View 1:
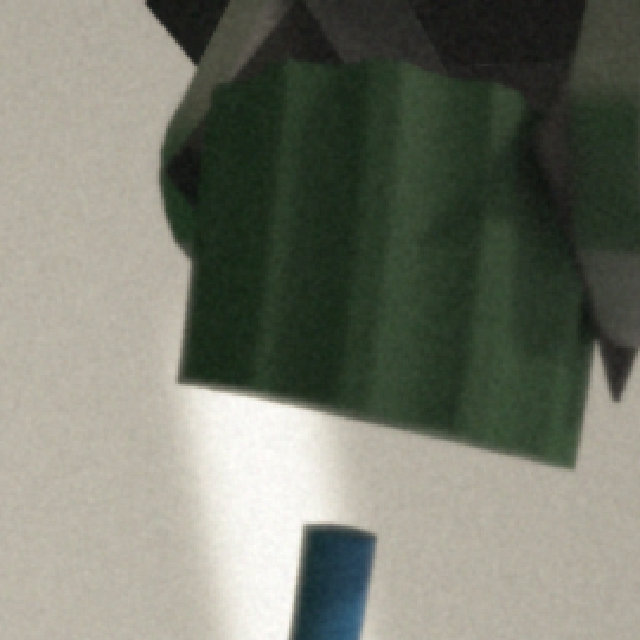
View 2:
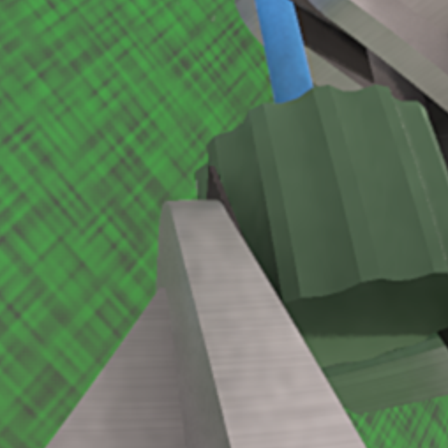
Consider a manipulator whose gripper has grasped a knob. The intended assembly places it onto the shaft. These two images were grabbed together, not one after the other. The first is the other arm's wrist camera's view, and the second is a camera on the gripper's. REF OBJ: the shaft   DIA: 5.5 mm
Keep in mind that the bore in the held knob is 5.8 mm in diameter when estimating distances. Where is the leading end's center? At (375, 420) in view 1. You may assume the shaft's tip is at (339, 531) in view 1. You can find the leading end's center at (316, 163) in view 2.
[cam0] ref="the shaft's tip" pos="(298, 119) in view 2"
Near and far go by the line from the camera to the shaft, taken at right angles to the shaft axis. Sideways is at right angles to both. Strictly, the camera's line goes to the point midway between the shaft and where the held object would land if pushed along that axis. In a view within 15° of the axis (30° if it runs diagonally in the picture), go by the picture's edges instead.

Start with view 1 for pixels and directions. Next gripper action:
Tilt the knob's back end 4° left and 5° towards the camera, pivoting on its leading end. Shift the knob 1.7 mm left and 2.6 mm towards the camera. Then push it straight on.
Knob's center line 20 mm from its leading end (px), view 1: (406, 159)
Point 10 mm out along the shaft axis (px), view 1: (354, 391)
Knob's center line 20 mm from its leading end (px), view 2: (350, 319)
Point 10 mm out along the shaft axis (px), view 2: (311, 189)
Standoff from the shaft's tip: 8.0 mm
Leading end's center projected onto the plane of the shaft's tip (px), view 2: (304, 107)
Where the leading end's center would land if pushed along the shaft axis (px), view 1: (363, 528)
